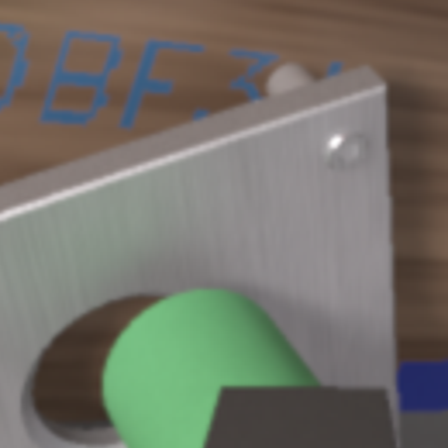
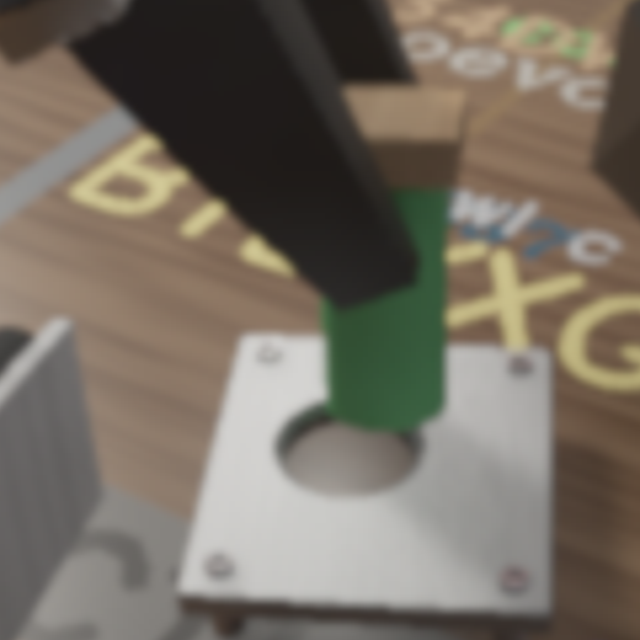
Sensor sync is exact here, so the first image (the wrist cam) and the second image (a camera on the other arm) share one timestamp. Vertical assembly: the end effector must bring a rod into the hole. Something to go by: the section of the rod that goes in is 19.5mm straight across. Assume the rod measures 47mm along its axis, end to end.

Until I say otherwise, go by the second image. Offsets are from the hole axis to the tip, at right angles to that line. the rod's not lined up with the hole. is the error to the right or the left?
to the right

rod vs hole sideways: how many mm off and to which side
6 mm, right

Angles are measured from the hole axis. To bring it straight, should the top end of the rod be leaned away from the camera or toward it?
Lean it 10 degrees toward the camera.

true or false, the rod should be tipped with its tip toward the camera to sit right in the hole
false

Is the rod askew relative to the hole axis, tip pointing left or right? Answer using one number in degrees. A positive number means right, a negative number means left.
1

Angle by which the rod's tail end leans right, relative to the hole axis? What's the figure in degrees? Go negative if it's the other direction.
-1

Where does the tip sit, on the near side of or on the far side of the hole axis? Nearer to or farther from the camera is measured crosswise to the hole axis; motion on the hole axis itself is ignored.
far side

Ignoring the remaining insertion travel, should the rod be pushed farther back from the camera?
No.

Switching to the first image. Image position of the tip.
(194, 373)

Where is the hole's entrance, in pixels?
(129, 383)

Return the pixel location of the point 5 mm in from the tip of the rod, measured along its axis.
(210, 398)

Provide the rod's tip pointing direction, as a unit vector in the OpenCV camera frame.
[-0.41, -0.46, 0.79]

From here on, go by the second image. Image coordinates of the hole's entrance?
(349, 445)

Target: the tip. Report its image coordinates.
(386, 400)

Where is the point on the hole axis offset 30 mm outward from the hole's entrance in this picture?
(344, 290)

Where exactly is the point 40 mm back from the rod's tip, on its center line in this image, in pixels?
(382, 158)

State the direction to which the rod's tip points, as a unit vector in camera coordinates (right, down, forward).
[-0.07, 0.86, 0.51]

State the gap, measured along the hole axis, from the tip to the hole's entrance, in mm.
6 mm

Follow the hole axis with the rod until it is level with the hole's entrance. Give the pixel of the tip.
(387, 429)

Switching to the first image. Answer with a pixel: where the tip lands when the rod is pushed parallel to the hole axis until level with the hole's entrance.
(172, 337)
